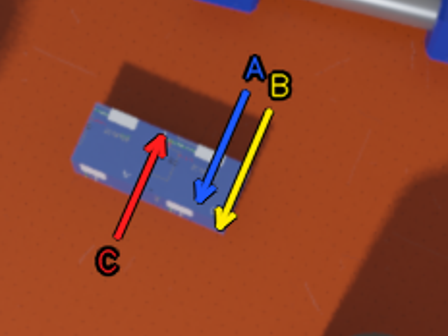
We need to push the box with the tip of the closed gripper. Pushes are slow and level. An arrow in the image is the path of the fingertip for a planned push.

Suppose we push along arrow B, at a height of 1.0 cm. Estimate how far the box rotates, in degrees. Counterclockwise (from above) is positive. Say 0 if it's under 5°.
-40
